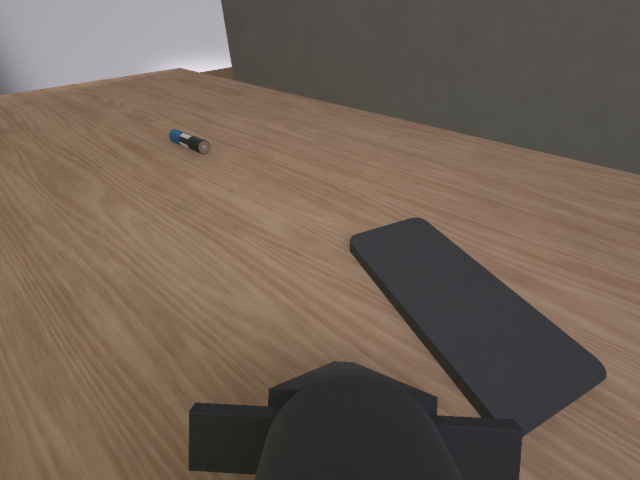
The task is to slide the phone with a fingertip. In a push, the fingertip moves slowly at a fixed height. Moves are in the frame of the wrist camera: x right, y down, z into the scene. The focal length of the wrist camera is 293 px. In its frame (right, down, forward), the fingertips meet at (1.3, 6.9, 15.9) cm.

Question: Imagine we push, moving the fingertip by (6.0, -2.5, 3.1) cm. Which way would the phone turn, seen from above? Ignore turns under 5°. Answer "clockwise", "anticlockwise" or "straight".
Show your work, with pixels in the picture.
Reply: The push goes from (343, 366) to (433, 307).
In the picture, it goes mostly right.
The center of mass is at (449, 294).
The push's line passes through the center of mass.
Pushing right, through the center of mass, slides it with almost no turn.
Answer: straight

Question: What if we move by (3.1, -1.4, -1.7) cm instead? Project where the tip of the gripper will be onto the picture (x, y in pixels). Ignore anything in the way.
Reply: (410, 353)

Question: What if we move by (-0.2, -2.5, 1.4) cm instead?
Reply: (338, 314)

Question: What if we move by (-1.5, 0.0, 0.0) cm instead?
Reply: (315, 366)

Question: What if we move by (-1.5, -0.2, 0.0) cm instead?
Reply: (316, 363)

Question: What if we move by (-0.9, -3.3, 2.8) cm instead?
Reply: (326, 295)
